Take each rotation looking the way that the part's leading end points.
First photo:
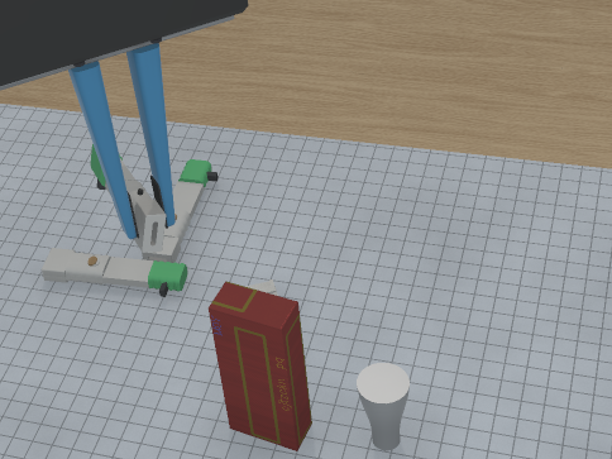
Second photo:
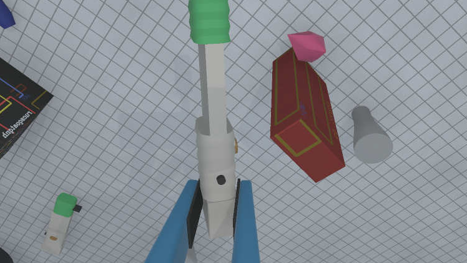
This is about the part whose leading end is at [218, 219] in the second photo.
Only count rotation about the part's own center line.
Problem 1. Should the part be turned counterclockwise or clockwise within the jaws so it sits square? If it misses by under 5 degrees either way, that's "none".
Clockwise
